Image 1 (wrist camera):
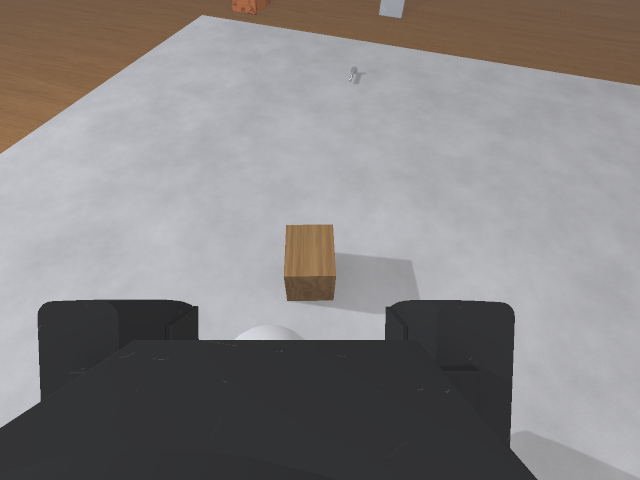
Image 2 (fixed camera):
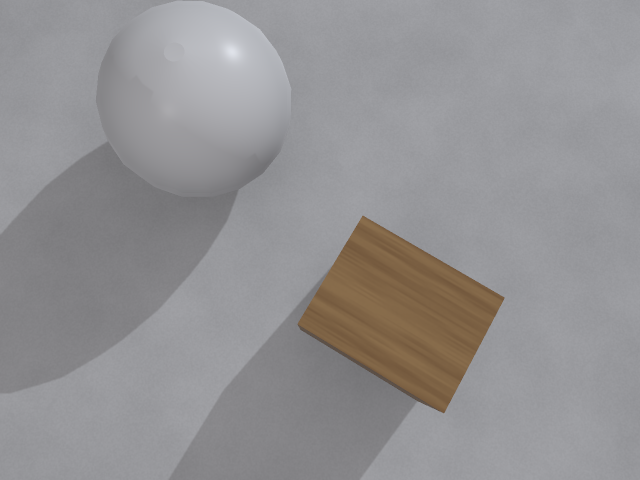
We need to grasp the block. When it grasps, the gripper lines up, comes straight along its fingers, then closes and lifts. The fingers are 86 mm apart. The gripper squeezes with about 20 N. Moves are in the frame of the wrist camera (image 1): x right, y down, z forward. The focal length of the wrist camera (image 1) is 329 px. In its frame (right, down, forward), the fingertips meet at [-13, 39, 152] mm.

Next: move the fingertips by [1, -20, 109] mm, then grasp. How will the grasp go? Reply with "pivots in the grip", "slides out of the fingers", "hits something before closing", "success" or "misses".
success

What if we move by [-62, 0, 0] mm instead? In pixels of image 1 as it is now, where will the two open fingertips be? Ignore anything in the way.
[64, 323] and [251, 323]

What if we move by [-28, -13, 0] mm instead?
[137, 295] and [324, 296]

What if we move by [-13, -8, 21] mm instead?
[189, 299] and [353, 299]

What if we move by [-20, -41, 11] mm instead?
[165, 234] and [340, 235]
